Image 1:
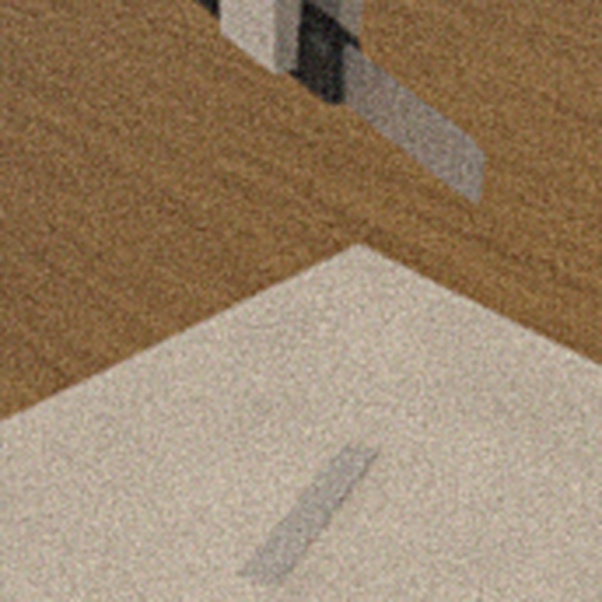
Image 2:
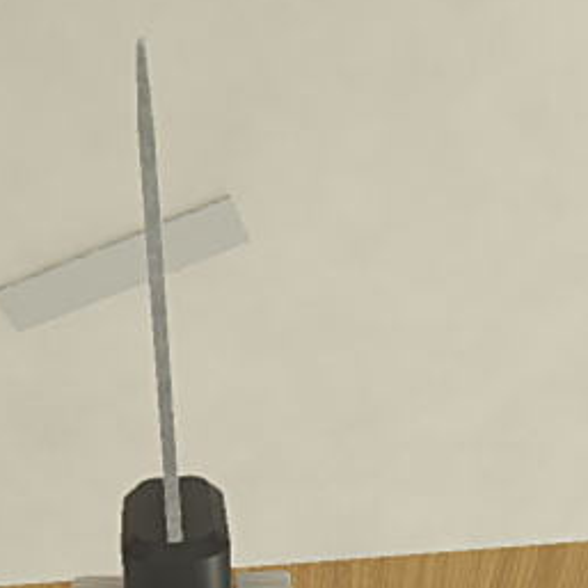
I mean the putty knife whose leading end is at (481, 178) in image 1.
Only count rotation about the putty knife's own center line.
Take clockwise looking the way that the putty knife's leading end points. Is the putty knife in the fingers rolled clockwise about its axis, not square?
Yes
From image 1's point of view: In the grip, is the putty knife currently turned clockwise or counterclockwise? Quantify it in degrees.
Counterclockwise, 5°
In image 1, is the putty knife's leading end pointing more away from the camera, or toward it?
Toward
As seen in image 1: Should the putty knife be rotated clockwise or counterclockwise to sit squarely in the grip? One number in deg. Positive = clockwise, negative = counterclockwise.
5
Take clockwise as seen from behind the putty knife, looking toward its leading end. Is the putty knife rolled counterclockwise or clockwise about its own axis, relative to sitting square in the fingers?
Clockwise
